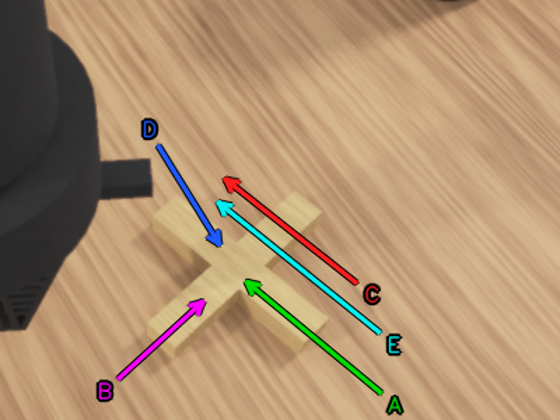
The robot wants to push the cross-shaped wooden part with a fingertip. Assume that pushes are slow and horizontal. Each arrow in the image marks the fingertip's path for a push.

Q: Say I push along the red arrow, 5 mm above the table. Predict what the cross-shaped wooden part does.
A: It slides, and turns counterclockwise by about 50° (seen from above).
